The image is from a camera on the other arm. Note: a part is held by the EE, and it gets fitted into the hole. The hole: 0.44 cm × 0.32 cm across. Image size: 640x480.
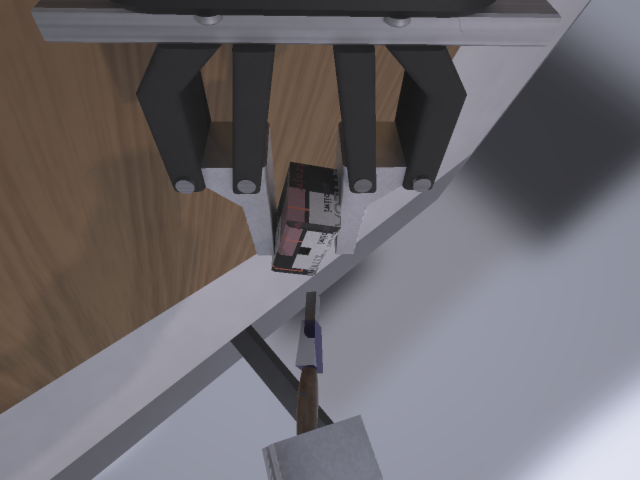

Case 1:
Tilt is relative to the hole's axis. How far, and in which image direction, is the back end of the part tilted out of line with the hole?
2.1° to the left
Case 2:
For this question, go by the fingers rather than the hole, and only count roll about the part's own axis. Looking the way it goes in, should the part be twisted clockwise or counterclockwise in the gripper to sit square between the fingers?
It should be twisted clockwise in the gripper.
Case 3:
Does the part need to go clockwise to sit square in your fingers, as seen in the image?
Yes
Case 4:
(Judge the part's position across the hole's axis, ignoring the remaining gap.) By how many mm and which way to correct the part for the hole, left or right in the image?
2.7 mm left
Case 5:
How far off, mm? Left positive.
-2.7 mm
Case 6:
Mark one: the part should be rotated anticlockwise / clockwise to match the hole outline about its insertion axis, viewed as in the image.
clockwise
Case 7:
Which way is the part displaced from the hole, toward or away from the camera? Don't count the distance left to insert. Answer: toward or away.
toward
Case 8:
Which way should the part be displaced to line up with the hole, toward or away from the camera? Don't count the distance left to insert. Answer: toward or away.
away
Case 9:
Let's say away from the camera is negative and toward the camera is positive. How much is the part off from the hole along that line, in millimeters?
+6.3 mm
